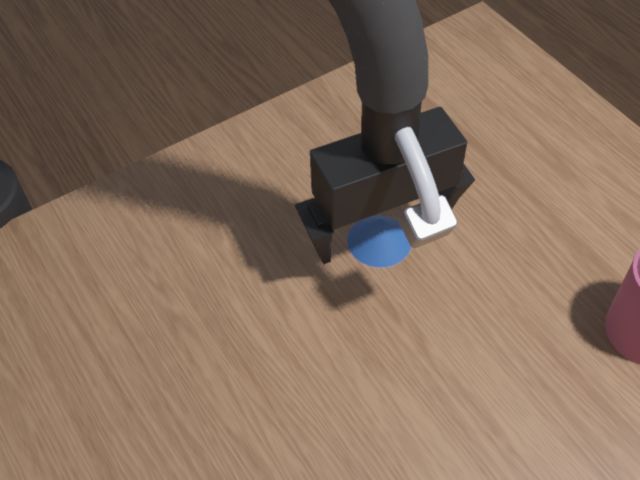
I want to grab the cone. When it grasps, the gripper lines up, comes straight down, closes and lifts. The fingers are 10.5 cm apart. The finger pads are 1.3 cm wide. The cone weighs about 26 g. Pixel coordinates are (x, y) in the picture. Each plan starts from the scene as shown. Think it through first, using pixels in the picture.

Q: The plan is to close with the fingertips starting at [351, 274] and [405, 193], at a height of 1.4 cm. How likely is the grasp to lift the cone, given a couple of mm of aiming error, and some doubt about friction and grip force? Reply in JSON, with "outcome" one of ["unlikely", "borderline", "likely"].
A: Way in: clear.
The fingers overlap it by 1.3 cm from their tips.
They meet a corner or a slope.
That's too steep for friction to hold.
Answer: {"outcome": "unlikely"}

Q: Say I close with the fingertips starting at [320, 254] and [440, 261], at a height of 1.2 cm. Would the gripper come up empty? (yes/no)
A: Way in: clear.
Between the pads: nothing. They close 0.3 cm to the side of it.
Answer: yes
